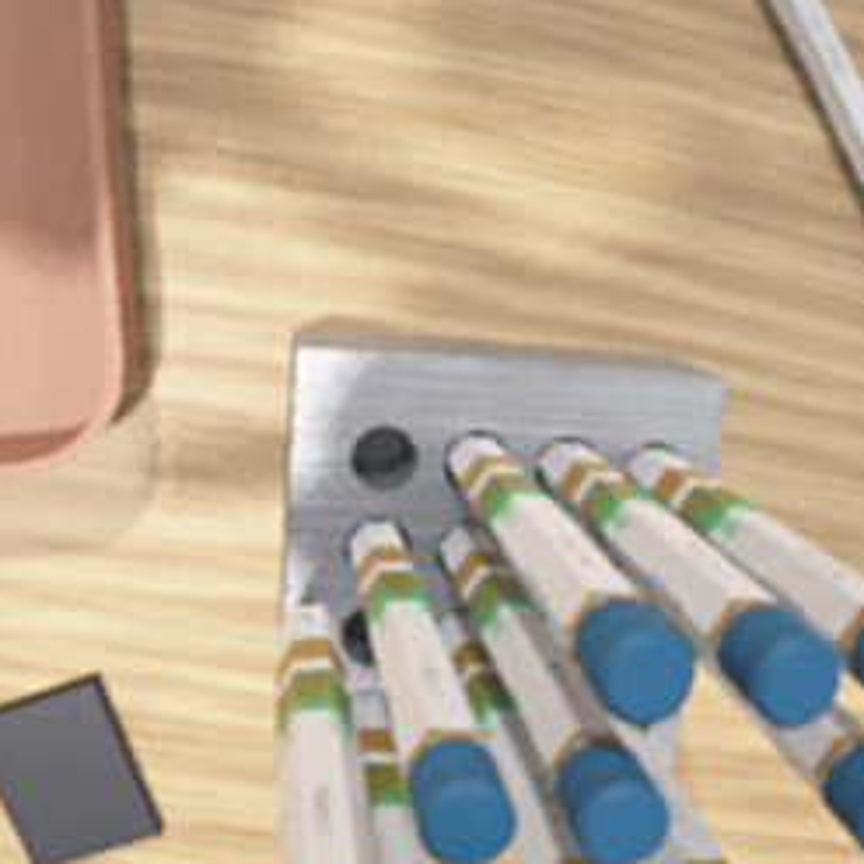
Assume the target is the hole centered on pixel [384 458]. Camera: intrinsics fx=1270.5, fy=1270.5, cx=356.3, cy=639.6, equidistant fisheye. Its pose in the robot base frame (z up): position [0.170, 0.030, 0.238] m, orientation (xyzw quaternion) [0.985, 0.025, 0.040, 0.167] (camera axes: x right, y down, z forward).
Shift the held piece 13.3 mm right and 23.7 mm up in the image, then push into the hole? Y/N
Yes. It's already straight, so go ahead.
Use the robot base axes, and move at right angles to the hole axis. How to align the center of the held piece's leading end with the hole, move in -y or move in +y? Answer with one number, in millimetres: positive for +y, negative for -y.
24.5
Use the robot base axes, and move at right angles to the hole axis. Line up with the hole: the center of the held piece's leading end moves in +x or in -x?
+x
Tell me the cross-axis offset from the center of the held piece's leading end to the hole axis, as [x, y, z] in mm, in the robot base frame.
[11.8, 24.5, 0.0]
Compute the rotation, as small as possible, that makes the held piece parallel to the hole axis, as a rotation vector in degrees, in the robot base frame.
[1, 1, 0]
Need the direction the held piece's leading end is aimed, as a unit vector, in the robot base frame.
[0.01, -0.02, -1.00]
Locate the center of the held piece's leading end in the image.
[305, 598]
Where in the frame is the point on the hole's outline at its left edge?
[350, 459]
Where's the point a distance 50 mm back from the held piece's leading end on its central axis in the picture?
[314, 704]
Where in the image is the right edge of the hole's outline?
[418, 458]
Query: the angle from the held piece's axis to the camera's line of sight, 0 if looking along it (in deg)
16°
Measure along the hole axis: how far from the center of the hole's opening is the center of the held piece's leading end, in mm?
Unclear when looking along the axis: roughly 0 to 11 mm. A side view would settle it.
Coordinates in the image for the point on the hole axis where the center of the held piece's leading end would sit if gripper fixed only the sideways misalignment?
[384, 459]
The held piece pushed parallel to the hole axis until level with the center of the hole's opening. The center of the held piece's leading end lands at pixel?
[305, 597]
